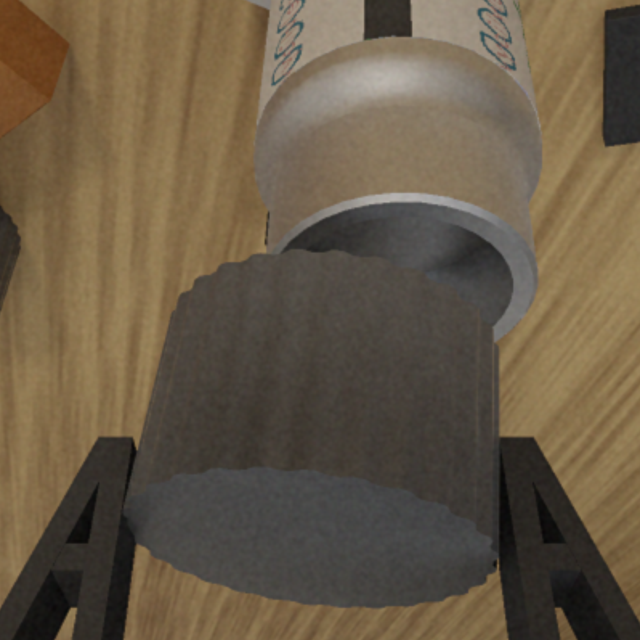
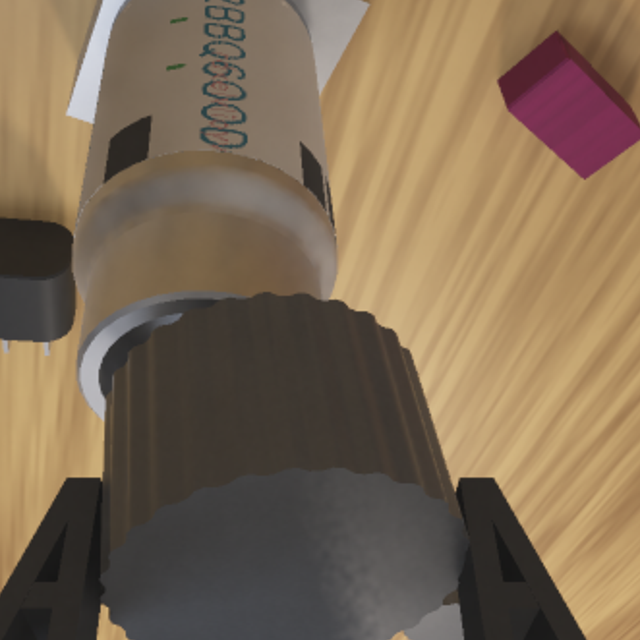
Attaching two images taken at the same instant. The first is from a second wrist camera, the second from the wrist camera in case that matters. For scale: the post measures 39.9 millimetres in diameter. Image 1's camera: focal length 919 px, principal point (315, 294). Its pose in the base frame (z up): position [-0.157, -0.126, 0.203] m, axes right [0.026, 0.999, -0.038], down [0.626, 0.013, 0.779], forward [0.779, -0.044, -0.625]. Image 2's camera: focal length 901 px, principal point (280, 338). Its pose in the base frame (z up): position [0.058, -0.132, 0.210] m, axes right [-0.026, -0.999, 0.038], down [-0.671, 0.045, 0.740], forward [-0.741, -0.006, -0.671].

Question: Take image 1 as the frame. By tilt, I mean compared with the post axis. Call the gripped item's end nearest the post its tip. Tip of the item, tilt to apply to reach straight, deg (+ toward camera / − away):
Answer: -3°
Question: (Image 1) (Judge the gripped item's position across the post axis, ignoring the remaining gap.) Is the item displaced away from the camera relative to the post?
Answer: Yes
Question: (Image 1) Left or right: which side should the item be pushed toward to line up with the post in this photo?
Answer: right
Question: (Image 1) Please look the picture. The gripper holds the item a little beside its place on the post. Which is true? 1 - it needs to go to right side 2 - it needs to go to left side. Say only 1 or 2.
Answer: 1
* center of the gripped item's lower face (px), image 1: (332, 351)
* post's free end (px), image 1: (399, 294)
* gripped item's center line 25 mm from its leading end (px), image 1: (312, 517)
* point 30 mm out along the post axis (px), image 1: (404, 480)
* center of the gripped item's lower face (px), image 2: (264, 410)
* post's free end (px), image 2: (203, 383)
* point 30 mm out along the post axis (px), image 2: (198, 554)
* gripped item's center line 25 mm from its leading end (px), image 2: (284, 554)
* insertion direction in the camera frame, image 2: [-0.04, -0.74, 0.67]
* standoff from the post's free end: 8.2 mm
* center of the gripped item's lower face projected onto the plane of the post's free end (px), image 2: (263, 368)
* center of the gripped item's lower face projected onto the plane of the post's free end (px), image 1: (334, 305)
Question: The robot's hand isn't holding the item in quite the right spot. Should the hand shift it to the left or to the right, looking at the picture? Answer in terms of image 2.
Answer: It should shift it to the left.
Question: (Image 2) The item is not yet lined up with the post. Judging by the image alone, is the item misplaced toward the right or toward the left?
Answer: Toward the right
